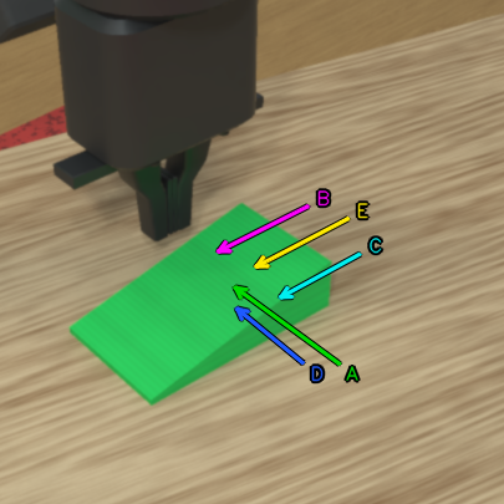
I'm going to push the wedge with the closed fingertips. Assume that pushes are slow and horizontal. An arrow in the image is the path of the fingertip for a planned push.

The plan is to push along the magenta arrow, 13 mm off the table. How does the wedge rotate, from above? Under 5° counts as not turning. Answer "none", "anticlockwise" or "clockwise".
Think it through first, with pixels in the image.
The push goes from [307, 206] to [218, 251].
In the image, it goes mostly left.
The center of mass is at [222, 292]. Projected to the push's height, it's at [222, 281].
The push's line passes above the center of mass.
Pushing left, above the center of mass, turns it counterclockwise.
Answer: anticlockwise
